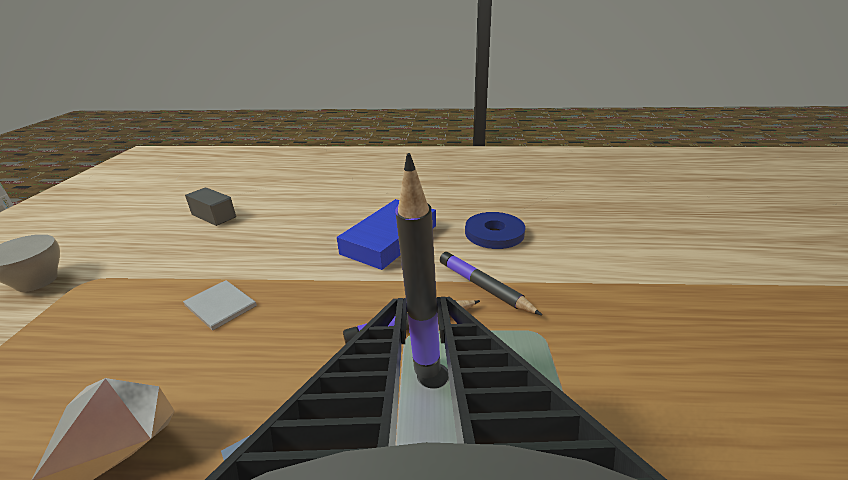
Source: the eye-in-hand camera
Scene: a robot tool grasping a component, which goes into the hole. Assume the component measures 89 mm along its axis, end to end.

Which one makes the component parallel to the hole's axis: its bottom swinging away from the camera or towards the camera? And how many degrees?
Towards, 6 deg

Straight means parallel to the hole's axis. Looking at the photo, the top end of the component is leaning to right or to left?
left

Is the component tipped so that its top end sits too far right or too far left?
left

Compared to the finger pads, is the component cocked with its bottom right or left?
Right

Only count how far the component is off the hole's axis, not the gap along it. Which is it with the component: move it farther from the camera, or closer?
Move it closer to the camera, 2.8 mm.

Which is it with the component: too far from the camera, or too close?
Too far from the camera, 2.8 mm.
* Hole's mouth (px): [433, 375]
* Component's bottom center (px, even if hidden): [427, 368]
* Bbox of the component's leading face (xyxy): [416, 359, 438, 377]
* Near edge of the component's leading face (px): [427, 377]
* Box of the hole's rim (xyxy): [418, 364, 448, 387]
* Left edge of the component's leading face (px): [416, 369]
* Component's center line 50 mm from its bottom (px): [418, 269]
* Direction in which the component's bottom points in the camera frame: [0.06, 0.80, 0.60]

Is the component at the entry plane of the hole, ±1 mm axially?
Yes
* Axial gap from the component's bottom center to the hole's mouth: 0.6 mm
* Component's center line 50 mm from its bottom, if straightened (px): [423, 259]
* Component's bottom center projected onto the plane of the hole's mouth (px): [427, 369]
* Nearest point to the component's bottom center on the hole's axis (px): [433, 374]
